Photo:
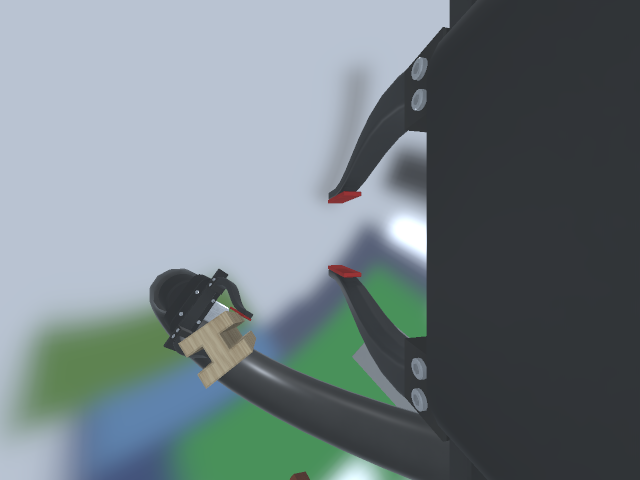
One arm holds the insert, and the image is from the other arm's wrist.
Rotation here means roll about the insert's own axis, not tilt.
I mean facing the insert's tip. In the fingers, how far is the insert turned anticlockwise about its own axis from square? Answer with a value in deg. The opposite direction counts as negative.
-24
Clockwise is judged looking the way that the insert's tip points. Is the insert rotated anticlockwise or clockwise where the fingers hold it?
Anticlockwise
